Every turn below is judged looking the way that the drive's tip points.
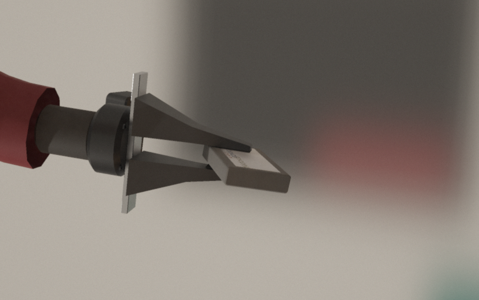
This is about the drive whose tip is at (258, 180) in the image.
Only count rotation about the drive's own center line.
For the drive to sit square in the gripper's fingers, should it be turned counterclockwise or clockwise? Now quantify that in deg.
5° clockwise
